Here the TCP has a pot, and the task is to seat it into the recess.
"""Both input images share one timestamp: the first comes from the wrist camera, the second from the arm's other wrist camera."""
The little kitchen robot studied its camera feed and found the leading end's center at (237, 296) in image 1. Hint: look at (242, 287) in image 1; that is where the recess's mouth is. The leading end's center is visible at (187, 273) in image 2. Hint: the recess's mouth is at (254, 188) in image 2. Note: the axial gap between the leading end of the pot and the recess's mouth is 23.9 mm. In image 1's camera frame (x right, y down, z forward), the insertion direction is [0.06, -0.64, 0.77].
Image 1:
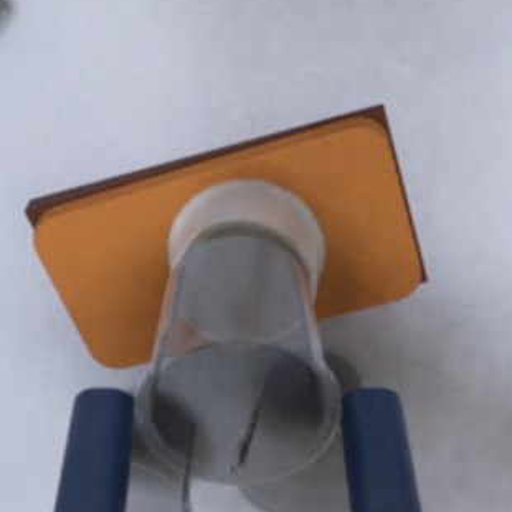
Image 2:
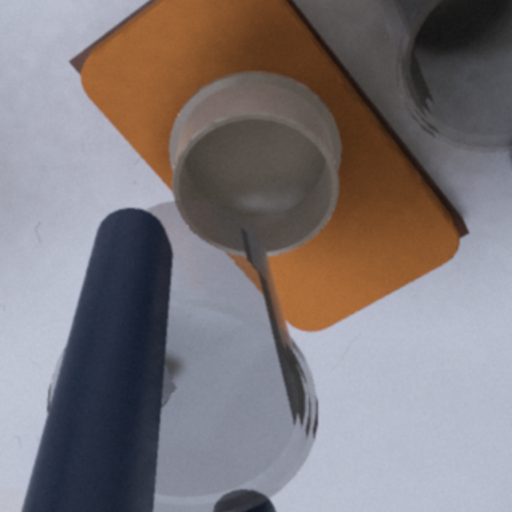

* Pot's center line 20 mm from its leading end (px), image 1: (237, 360)

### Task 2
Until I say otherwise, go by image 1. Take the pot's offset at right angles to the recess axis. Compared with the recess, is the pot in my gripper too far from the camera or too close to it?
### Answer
It's too close to the camera.

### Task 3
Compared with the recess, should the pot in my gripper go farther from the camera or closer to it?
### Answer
It should go farther from the camera.
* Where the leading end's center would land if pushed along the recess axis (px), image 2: (196, 202)
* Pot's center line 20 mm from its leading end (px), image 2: (185, 345)

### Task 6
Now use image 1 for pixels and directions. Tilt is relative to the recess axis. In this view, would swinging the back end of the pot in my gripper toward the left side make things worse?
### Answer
No

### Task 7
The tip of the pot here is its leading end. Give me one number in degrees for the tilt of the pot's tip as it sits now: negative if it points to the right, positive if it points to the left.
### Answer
+4°
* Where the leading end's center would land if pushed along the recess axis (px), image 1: (244, 239)

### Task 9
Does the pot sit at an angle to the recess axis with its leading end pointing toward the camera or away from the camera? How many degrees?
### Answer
Toward, 4°

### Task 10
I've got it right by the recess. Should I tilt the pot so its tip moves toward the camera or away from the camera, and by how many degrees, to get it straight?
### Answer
Tip away from the camera, 4°
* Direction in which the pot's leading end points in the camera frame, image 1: [0.00, -0.70, 0.72]
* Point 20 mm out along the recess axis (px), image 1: (237, 336)

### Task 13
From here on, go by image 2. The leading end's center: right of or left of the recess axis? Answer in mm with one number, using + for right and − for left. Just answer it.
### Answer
-11.7

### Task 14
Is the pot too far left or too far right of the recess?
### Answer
left
